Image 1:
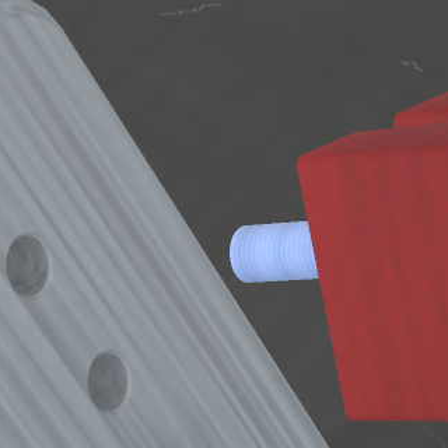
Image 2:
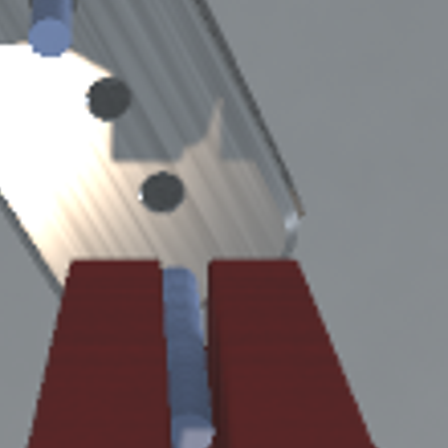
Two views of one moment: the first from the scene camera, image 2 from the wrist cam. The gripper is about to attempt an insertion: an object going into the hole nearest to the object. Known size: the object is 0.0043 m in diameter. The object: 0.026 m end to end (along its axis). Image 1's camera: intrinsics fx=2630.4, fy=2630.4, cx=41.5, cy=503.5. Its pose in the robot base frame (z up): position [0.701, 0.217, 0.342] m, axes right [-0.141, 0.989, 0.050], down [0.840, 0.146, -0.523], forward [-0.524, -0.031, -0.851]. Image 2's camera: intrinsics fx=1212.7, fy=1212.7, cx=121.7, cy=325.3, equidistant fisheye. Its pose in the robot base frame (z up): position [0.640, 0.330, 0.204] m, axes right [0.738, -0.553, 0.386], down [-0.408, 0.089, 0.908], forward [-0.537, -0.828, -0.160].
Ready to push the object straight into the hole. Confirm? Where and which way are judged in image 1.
Yes. It's lined up and straight, so guide it straight in.
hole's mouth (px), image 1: [30, 265]
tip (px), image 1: [247, 254]
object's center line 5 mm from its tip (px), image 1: [300, 250]
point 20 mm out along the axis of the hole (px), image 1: [217, 254]
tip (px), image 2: [176, 284]
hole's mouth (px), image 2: [162, 193]
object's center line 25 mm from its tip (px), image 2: [187, 425]
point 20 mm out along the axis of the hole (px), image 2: [174, 272]
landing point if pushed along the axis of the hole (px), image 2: [162, 192]
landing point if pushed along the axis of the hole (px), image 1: [30, 266]
